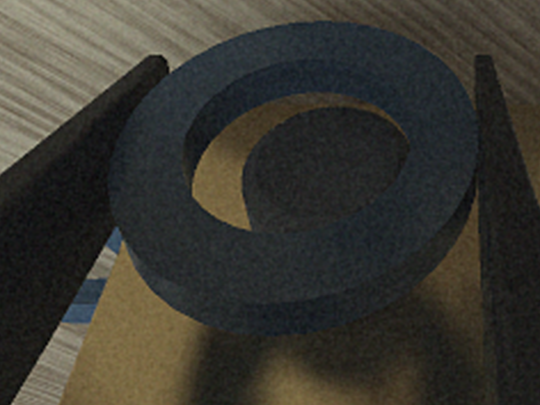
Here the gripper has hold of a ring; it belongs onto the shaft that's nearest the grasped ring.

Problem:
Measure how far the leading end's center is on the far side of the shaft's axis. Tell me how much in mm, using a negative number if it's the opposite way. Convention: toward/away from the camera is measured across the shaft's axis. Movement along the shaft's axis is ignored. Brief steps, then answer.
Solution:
Leading end at [304, 170], shaft at [327, 158]
Gap along the axis ≈ 5.1 mm
Pushed straight on, it lands at [309, 197]
Its miss has a component of 35.4 px toward the camera
Scale that way ≈ 6.3 px/mm
Offset = 35.4 / 6.3 = 5.6 mm
Answer: -5.6
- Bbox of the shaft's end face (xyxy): [255, 107, 397, 217]
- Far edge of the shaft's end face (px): [318, 108]
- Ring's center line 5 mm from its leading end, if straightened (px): [299, 141]
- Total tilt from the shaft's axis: 0°
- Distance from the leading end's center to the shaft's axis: 6.3 mm
